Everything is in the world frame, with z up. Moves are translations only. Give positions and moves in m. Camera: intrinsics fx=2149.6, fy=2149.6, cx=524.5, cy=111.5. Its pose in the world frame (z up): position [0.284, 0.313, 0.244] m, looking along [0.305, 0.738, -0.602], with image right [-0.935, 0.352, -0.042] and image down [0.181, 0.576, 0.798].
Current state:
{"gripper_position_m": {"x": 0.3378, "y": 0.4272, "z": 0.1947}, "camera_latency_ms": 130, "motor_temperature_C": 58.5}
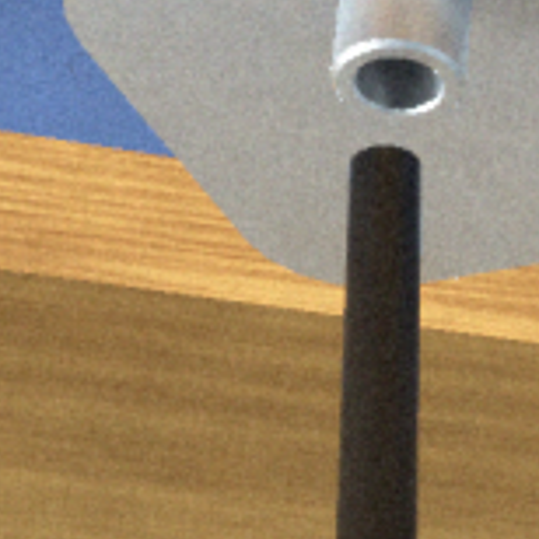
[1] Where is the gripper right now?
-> {"x": 0.3378, "y": 0.4272, "z": 0.1947}

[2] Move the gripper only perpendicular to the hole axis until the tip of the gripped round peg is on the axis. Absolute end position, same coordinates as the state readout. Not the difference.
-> {"x": 0.3375, "y": 0.4273, "z": 0.1947}

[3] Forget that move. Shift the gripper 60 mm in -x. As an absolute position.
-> {"x": 0.2778, "y": 0.4272, "z": 0.1947}
